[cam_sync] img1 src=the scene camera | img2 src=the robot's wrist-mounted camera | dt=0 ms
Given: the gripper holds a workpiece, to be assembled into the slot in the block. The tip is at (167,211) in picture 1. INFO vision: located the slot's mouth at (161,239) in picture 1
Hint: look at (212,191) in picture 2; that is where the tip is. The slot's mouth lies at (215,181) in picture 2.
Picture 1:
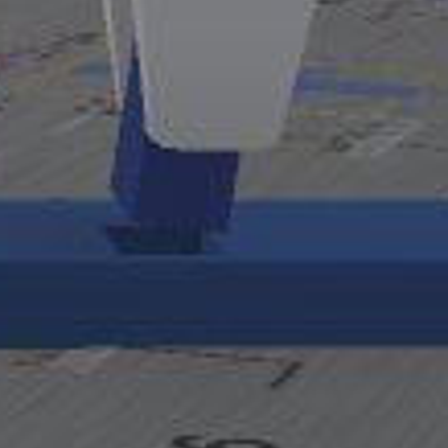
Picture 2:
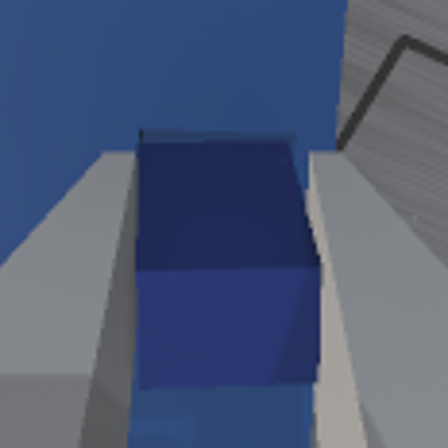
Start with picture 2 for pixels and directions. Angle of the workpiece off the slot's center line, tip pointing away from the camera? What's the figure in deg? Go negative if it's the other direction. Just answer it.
7

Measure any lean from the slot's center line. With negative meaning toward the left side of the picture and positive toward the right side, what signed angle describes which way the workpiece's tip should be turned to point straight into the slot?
+3°

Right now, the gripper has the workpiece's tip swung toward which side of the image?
Left

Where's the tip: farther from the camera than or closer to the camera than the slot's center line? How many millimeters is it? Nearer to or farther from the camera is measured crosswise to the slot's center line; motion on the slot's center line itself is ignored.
0.8 mm closer
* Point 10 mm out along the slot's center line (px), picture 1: (163,166)
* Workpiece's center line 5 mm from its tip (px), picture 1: (173,175)
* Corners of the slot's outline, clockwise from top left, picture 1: (100,225), (201,225), (223,253), (118,253)
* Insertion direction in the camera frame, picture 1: [-0.03, 0.96, 0.29]
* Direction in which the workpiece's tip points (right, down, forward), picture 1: [-0.17, 0.93, 0.31]
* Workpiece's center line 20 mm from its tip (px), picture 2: (221,261)
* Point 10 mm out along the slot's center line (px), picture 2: (214,222)
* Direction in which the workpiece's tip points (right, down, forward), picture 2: [-0.05, -0.33, 0.94]
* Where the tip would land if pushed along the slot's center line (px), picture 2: (213,176)
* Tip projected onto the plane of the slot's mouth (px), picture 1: (166,238)
